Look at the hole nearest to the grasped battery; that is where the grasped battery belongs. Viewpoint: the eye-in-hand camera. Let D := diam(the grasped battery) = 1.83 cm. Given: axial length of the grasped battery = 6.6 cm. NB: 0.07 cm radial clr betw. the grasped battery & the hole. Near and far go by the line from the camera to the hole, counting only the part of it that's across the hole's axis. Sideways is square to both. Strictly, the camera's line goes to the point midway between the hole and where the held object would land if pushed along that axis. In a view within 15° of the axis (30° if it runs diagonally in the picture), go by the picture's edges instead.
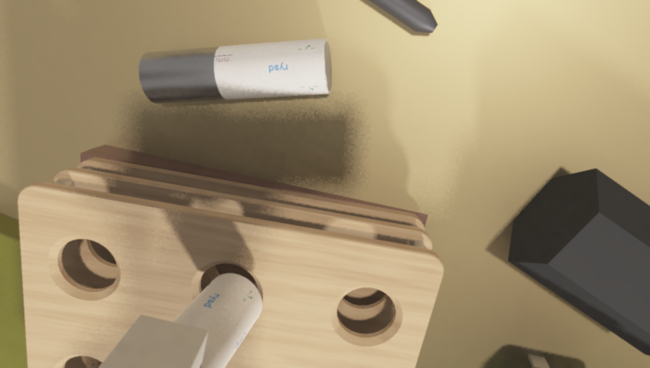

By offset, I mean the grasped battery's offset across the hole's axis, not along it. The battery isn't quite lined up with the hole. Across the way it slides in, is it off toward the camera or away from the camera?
toward

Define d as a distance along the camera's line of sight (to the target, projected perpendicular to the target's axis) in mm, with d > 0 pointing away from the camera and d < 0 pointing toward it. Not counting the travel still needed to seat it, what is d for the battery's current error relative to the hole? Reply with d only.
-2.4

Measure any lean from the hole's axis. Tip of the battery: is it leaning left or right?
Right.

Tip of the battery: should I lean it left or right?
Left.

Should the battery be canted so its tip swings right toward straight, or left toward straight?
Left

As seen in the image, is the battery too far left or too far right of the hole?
Too far right
